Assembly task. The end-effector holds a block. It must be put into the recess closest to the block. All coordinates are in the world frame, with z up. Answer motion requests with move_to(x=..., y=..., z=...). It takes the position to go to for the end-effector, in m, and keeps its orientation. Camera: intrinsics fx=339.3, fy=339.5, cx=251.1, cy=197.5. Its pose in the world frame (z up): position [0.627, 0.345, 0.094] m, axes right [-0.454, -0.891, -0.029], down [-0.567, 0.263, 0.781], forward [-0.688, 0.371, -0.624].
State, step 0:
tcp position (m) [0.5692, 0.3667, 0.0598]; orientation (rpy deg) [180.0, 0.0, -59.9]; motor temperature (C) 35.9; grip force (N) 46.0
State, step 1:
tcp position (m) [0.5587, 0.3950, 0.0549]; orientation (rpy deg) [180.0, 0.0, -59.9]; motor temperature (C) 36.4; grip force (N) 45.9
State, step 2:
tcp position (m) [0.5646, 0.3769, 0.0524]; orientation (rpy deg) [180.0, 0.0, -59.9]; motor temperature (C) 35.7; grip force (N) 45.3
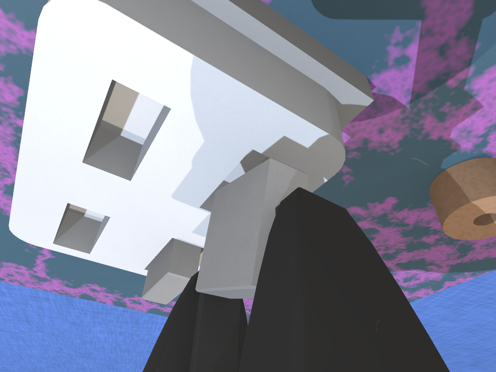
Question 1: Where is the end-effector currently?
[0.5646, 0.3769, 0.0524]

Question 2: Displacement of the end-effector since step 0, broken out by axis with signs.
[-0.0046, 0.0102, -0.0074]

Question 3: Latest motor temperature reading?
35.7 C
